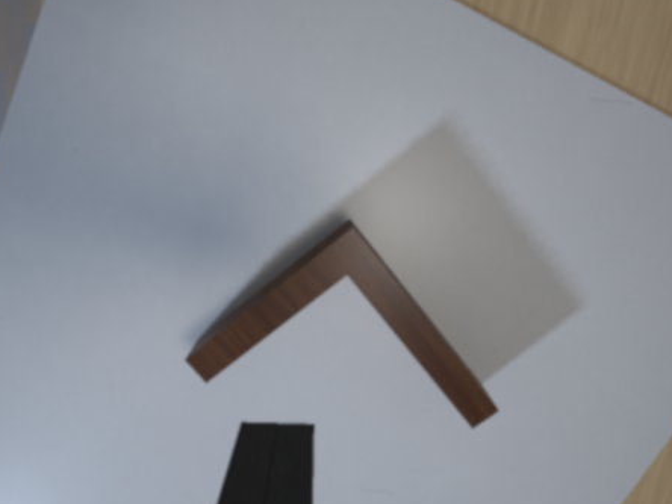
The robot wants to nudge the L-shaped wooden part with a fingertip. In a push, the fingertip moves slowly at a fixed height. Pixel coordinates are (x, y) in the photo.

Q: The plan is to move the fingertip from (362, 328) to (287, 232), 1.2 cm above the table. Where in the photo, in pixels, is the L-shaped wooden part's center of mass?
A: (348, 316)

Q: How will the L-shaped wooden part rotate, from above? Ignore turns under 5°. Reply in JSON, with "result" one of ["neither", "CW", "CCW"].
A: {"result": "neither"}
